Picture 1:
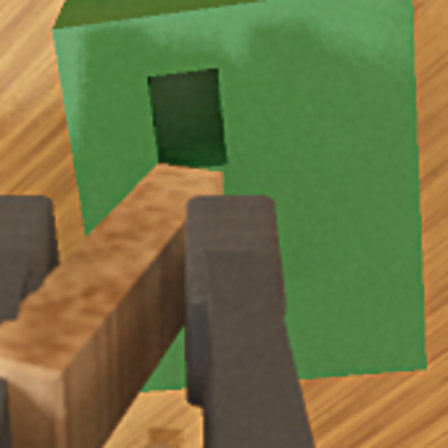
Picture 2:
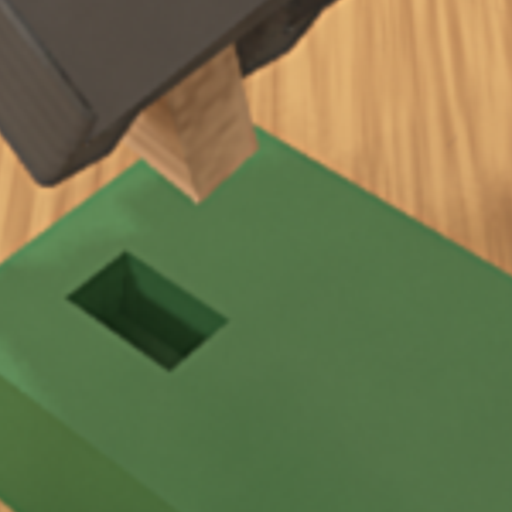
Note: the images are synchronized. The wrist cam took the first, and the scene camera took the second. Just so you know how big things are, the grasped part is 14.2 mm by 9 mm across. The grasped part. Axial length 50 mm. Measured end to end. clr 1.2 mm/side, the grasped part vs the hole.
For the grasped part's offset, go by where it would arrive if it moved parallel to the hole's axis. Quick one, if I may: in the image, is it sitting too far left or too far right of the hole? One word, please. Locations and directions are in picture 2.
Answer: right

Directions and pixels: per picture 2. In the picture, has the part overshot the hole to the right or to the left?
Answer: It has overshot to the right.

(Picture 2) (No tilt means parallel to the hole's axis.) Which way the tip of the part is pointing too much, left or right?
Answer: It points too much to the right.

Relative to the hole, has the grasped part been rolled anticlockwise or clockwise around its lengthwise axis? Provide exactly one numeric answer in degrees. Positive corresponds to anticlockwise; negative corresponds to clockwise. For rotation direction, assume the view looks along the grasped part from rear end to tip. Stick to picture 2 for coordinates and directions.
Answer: -7

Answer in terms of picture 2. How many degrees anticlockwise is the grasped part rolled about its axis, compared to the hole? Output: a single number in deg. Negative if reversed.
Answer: -7

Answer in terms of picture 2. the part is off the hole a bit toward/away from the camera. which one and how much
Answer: toward, 3 mm

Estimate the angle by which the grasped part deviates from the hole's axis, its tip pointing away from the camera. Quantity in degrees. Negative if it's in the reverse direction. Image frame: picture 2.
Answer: 16

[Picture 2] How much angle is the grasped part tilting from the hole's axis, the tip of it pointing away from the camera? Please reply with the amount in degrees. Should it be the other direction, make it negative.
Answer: 16
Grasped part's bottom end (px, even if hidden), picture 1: (191, 215)
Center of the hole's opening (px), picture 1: (188, 121)
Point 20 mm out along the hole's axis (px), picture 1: (192, 164)
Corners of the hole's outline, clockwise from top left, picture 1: (147, 76), (217, 67), (228, 164), (159, 172)
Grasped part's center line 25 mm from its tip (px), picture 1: (121, 302)
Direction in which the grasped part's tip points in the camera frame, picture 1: [0.44, -0.35, 0.83]
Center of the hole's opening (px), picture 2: (146, 309)
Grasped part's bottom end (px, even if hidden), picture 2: (183, 141)
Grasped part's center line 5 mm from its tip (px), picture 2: (175, 116)
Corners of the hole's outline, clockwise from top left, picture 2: (64, 297), (125, 249), (230, 320), (169, 372)
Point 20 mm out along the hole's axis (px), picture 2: (157, 190)
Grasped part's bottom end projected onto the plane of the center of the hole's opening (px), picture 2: (164, 327)
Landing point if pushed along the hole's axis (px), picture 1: (185, 141)
